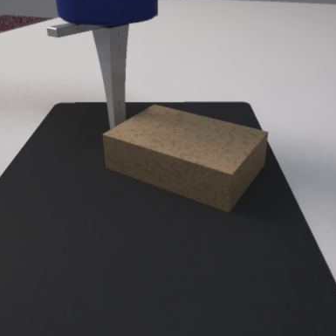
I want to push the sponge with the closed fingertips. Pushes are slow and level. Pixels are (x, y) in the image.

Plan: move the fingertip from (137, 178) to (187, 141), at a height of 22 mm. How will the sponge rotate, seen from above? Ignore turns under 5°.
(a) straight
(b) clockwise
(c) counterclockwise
a
